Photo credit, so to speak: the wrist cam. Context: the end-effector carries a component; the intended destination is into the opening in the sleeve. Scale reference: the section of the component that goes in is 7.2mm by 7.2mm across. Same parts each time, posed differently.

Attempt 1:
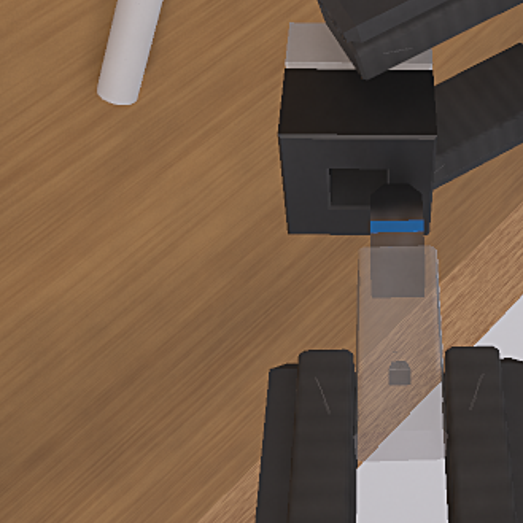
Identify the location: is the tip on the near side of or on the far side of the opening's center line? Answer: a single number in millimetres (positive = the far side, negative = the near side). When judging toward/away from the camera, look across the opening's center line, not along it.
+0.2

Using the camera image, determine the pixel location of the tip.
(396, 191)

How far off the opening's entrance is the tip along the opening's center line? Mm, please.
0.2 mm

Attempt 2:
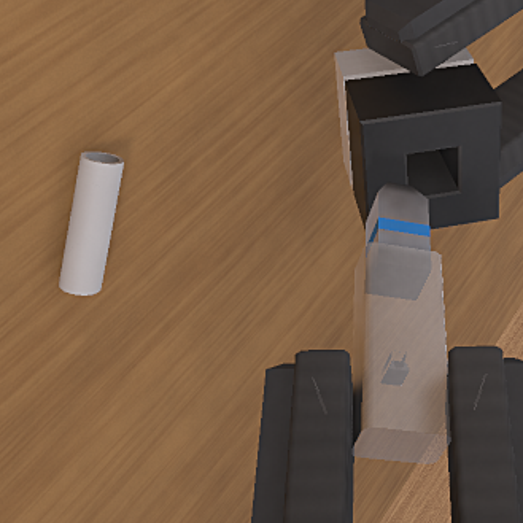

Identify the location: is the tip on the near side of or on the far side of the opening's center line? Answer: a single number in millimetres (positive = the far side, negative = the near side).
-4.5

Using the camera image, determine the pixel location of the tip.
(396, 191)

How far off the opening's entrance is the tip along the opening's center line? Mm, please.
6.8 mm

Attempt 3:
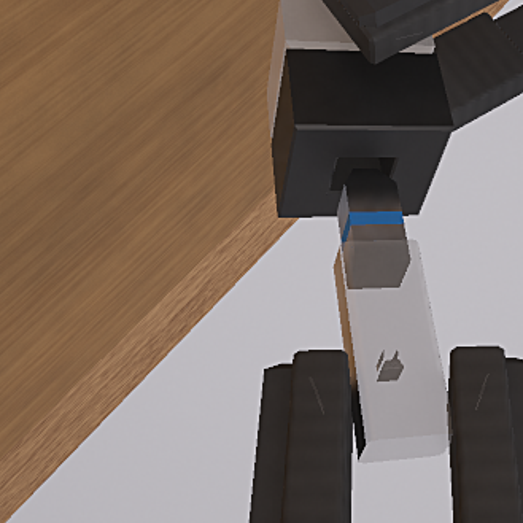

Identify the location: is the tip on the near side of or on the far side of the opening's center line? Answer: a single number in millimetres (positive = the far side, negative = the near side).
-0.2

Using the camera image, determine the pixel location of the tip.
(362, 176)

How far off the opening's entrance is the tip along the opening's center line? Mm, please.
0.2 mm

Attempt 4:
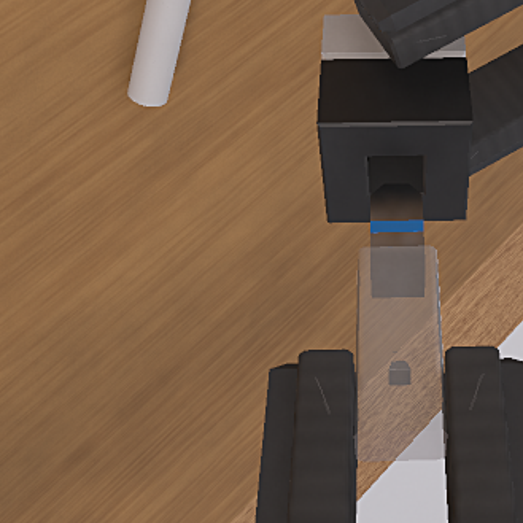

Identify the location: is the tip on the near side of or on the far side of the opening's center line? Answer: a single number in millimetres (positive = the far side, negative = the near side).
0.0

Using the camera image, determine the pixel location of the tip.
(396, 191)

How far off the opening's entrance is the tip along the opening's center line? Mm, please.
2.9 mm

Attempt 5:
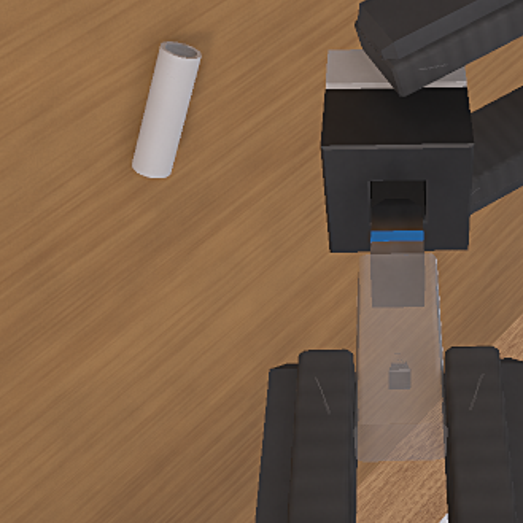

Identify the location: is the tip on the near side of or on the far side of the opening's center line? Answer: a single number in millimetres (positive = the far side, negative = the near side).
-0.1

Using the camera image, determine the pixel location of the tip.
(396, 207)

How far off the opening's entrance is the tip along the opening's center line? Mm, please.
1.2 mm

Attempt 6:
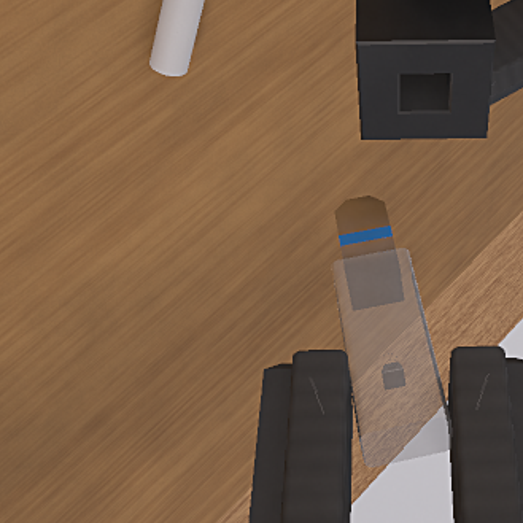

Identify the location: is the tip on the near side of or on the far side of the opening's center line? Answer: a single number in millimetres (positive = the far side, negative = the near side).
+1.3

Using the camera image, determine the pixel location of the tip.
(358, 206)

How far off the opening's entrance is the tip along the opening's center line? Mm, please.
22.5 mm
